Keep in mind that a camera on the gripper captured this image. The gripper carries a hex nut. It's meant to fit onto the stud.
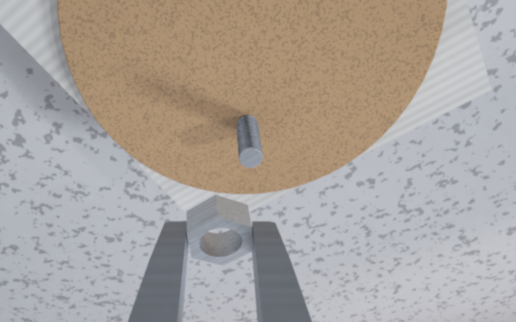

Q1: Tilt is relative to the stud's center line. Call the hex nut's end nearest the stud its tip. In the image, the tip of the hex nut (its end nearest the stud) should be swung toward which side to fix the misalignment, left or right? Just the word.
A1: right
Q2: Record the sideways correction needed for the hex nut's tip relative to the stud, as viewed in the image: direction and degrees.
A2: Right, 4°
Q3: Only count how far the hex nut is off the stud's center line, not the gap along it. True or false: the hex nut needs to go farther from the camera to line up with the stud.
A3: True
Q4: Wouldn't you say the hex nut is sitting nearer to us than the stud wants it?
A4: Yes
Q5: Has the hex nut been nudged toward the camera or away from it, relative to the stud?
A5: Toward it
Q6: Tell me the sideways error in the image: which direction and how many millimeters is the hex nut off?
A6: Left, 9.2 mm
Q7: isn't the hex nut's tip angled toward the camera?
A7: yes
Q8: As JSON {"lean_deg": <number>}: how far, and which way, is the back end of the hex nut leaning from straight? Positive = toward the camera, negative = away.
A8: {"lean_deg": -4}
